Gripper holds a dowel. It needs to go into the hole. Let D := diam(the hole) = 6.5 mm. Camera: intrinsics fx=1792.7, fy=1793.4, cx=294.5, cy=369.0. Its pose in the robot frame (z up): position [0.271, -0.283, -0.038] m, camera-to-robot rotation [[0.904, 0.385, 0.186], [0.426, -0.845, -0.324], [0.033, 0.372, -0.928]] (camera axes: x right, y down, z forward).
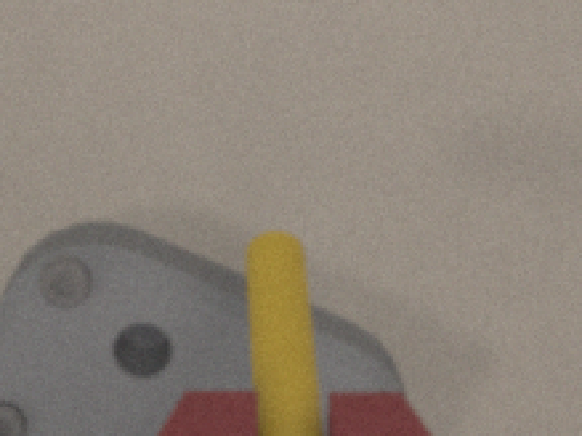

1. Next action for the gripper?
Tilt the dowel's tail end 3 degrees to the left and 18 degrees nearer to the camera, pivoting on its tip. Move the dowel 14 mm to the left and 17 mm further from the camera. Then slide it straight in.

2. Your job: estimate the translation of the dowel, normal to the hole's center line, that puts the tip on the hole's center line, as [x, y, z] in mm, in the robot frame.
[-6.5, -20.6, 0.0]

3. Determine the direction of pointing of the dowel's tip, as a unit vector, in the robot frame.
[-0.16, 0.27, -0.95]

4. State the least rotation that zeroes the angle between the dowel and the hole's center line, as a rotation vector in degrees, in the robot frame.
[-16, -9, 0]

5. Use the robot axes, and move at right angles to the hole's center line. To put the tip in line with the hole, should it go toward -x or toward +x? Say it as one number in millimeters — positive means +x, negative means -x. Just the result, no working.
-6

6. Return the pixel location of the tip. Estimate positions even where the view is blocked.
(274, 250)

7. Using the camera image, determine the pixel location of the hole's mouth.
(142, 351)

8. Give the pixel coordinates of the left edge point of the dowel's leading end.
(252, 250)

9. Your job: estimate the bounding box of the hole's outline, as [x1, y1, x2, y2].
[113, 324, 171, 378]

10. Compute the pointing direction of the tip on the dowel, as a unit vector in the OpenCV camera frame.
[-0.06, -0.64, 0.77]

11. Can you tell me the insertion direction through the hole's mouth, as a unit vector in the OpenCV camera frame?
[-0.03, -0.37, 0.93]

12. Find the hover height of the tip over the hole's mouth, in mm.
13 mm

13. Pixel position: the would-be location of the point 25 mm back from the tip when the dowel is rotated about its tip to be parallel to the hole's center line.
(280, 337)

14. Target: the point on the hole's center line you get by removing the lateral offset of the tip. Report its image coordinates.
(137, 394)

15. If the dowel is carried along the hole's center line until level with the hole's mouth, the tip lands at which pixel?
(272, 215)
